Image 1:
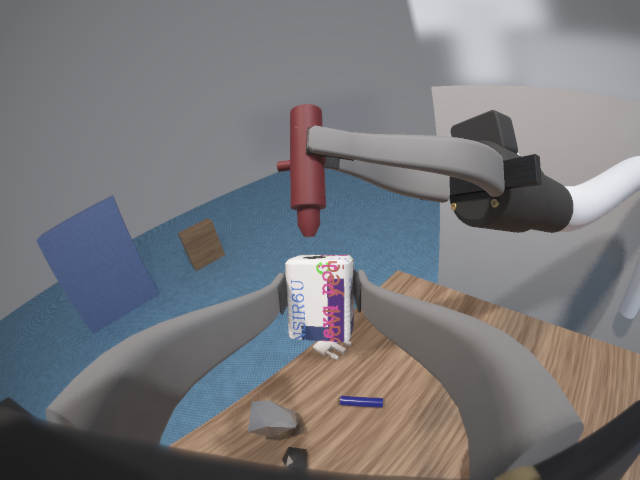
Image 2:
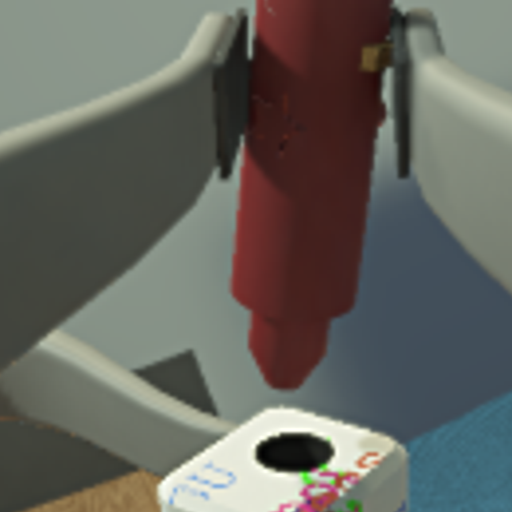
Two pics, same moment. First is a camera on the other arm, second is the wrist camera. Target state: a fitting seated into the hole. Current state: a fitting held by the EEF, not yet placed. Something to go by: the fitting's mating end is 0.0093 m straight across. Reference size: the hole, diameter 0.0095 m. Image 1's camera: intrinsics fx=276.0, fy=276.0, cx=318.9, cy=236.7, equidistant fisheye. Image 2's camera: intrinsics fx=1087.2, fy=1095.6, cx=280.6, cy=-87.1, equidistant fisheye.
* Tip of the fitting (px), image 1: (309, 236)
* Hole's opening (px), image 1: (314, 257)
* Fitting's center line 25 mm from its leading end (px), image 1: (307, 177)
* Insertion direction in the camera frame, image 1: [0.03, 1.00, 0.04]
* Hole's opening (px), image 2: (294, 452)
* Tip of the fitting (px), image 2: (283, 381)
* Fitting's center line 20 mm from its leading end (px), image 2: (300, 229)
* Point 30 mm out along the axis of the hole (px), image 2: (284, 221)
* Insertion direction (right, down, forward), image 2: [0.04, 1.00, 0.06]
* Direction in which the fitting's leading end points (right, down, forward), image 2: [-0.09, 0.99, 0.11]
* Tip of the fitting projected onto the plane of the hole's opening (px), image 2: (286, 442)
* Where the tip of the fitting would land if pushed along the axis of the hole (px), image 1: (309, 258)

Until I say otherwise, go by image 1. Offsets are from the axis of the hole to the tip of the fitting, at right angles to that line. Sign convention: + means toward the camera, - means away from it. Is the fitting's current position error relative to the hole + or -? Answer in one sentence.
The error is +.

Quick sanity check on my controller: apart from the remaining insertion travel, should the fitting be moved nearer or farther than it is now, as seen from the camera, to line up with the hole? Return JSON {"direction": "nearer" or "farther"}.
{"direction": "farther"}

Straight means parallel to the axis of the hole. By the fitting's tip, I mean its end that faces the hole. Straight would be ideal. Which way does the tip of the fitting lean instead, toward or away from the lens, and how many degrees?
Toward the lens, 8°

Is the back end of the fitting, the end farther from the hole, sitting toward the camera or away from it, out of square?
Away from it
